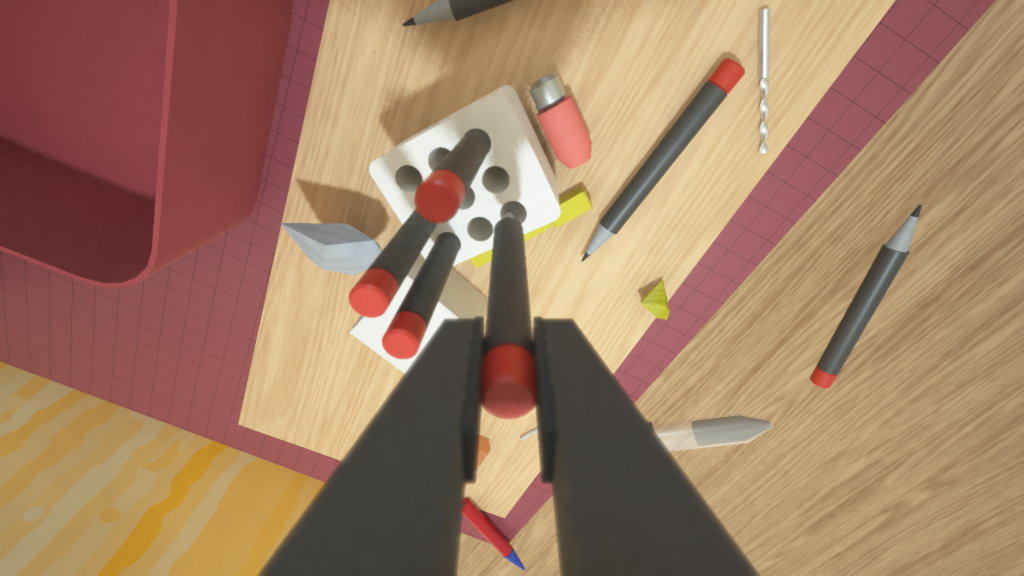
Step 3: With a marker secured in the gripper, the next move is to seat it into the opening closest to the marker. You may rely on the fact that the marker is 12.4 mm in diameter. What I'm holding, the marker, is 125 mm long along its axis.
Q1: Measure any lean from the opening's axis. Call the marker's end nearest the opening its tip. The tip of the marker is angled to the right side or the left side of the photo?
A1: It is angled to the left side.
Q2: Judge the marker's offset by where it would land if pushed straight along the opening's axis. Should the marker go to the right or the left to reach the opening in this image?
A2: The right
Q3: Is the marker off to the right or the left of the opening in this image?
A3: The left
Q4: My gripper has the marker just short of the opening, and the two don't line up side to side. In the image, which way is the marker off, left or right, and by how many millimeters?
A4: Left, 2 mm
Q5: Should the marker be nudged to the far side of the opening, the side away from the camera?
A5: Yes
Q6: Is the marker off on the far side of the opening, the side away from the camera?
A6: No
